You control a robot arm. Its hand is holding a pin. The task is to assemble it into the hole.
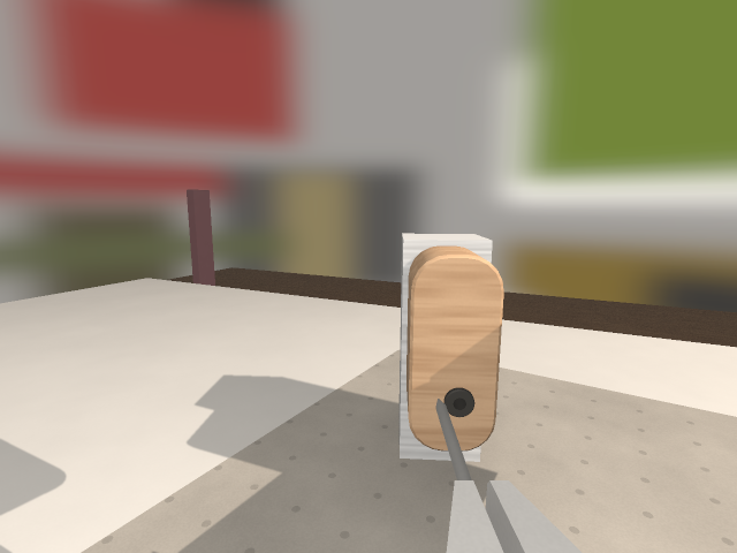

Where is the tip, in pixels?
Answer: (438, 399)
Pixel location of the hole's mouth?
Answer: (459, 404)
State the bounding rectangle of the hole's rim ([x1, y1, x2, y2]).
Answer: [453, 398, 466, 410]
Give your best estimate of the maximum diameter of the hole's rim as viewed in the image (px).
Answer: 13 px
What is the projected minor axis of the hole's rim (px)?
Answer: 12 px
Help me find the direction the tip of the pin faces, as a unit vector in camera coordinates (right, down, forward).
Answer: [0.00, -0.23, 0.97]
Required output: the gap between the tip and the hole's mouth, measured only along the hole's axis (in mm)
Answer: 4.1 mm
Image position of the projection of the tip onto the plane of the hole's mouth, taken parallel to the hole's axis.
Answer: (437, 393)
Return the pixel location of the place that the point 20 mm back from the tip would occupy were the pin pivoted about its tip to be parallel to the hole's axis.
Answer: (446, 434)
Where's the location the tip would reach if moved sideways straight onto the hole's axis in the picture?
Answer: (461, 410)
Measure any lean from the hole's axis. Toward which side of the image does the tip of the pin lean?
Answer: Left
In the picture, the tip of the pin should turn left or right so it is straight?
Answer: right
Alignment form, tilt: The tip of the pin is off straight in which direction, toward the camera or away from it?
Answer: The tip is off straight by 4° toward the camera.
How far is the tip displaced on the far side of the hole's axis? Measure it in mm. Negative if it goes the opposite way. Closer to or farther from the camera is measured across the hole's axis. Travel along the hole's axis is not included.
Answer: -5.5
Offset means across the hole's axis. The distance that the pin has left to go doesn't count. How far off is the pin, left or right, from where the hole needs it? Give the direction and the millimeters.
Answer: 6.2 mm left
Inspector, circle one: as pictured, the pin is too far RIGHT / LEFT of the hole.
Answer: Left
